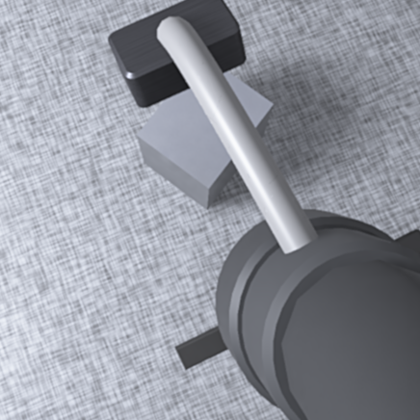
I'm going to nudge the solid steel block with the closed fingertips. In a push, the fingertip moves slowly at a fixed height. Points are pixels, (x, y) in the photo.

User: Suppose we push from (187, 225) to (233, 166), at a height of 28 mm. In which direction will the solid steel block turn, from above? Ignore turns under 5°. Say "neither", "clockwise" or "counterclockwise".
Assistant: counterclockwise

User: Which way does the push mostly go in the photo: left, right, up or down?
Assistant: up
